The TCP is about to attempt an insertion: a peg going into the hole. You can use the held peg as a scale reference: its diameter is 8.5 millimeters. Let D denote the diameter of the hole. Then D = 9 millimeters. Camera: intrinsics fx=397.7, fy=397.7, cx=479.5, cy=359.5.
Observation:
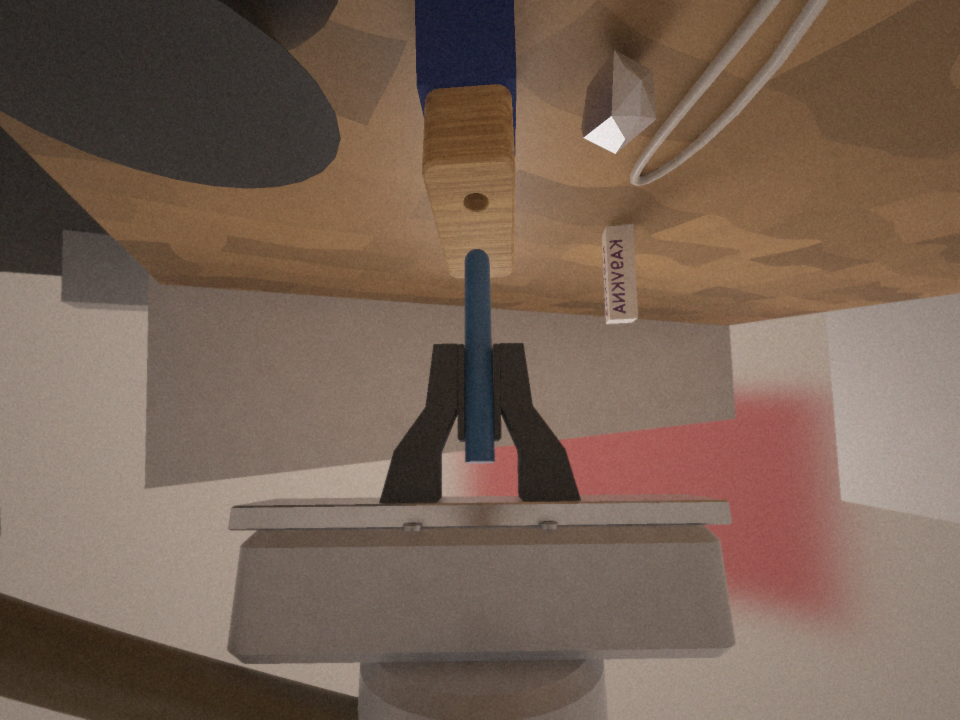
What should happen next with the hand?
It's lined up and straight, so push it straight in.
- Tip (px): [476, 251]
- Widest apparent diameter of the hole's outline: 25 px
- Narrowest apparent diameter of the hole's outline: 17 px
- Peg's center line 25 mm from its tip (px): [477, 318]
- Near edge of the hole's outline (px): [475, 193]
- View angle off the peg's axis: 56 degrees
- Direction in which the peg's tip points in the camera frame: [-0.02, -0.95, 0.32]
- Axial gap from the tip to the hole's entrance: 20.1 mm
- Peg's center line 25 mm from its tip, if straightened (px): [477, 318]
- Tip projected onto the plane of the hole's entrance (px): [476, 202]
